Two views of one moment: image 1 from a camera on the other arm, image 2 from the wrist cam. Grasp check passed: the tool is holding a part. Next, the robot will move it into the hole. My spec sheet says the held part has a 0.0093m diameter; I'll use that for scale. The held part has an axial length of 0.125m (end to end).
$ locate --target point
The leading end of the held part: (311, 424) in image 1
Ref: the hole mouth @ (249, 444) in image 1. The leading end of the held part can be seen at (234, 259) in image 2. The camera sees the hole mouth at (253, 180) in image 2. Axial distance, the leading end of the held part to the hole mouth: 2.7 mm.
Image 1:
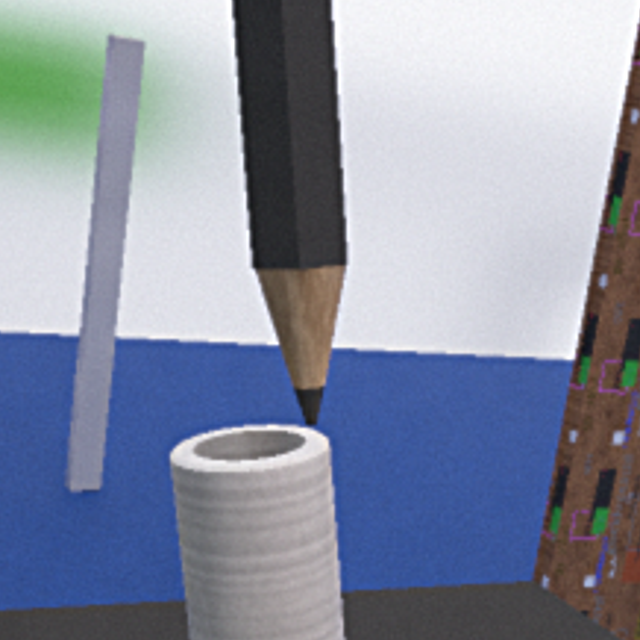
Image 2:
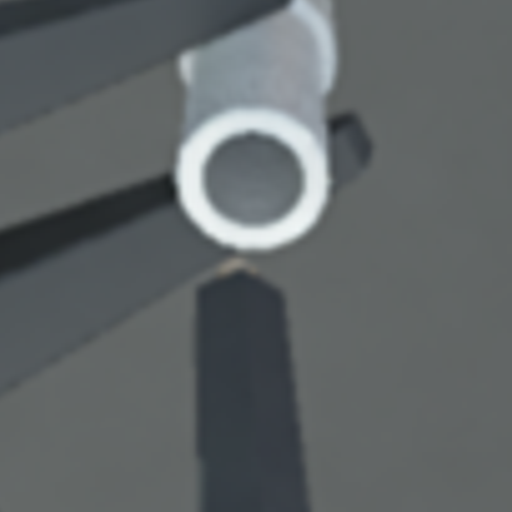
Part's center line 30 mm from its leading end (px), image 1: (287, 68)
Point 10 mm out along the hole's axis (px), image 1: (239, 336)
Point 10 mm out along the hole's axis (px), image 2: (252, 215)
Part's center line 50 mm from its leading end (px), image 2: (251, 478)
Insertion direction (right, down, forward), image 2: [-0.13, -0.45, 0.88]
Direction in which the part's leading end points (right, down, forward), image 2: [-0.18, -0.44, 0.88]
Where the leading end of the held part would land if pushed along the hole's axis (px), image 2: (235, 250)
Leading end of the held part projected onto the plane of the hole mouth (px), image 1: (314, 454)
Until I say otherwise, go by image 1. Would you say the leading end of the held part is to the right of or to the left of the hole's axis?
Right
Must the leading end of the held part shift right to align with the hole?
No
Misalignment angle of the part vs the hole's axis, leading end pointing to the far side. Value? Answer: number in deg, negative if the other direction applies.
-2
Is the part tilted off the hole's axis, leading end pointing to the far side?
No
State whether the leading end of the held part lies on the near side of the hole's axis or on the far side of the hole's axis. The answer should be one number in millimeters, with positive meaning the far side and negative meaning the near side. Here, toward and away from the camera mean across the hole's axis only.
-5.1
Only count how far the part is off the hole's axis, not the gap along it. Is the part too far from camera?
No
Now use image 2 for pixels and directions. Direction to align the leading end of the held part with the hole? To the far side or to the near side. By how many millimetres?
Near side, 7.5 mm
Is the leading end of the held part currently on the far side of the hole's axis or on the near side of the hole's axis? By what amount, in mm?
Far side, 7.5 mm
